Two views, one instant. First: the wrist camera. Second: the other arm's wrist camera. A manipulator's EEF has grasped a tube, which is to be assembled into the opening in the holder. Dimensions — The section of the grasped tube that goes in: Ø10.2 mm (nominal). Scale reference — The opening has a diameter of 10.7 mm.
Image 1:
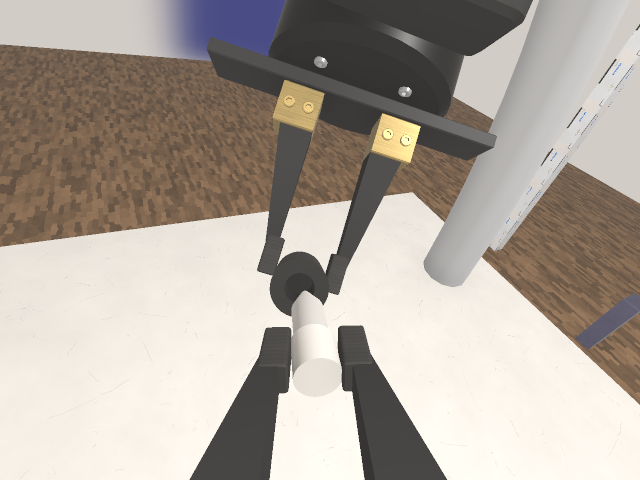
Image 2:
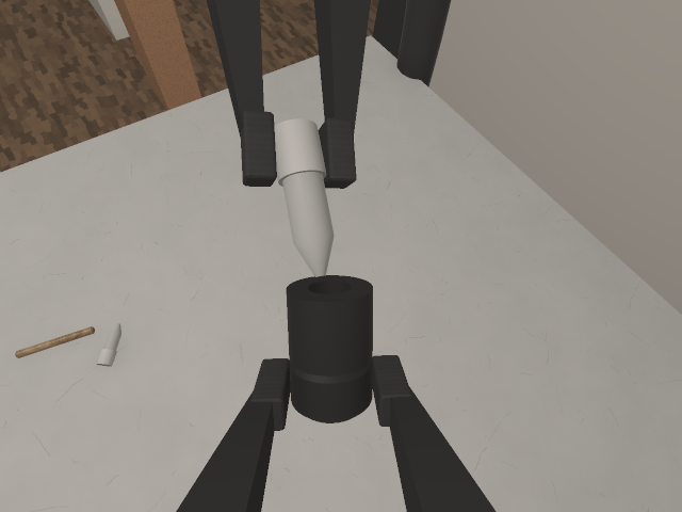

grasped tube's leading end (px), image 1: [304, 293]
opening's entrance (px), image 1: [299, 288]
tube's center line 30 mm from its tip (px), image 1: [314, 355]
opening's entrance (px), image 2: [329, 287]
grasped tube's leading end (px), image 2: [320, 276]
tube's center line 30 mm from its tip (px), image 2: [298, 158]
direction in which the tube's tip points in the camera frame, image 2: [0.19, 0.98, -0.11]
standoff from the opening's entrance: 2 mm
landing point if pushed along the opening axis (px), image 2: [320, 286]
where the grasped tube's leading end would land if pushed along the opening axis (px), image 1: [304, 292]

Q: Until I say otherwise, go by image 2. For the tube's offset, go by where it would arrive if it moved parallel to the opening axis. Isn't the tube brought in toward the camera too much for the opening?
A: No

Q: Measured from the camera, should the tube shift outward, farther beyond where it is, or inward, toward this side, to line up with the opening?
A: Inward

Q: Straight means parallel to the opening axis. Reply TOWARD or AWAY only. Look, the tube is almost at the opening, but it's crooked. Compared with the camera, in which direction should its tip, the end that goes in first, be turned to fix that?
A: AWAY

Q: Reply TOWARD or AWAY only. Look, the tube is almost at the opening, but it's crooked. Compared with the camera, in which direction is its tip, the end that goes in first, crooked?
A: TOWARD

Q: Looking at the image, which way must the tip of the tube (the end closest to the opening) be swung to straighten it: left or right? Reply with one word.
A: left
